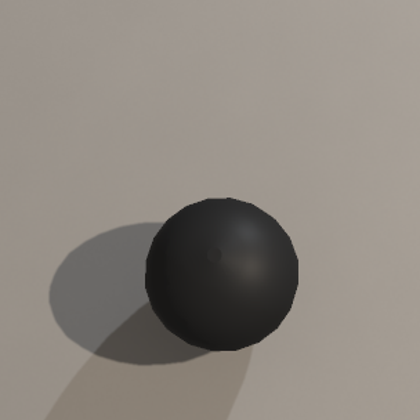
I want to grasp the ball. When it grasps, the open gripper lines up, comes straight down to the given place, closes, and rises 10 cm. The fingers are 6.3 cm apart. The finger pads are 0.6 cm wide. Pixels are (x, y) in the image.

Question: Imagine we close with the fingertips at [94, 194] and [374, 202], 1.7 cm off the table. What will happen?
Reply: It slips out as the fingers close.
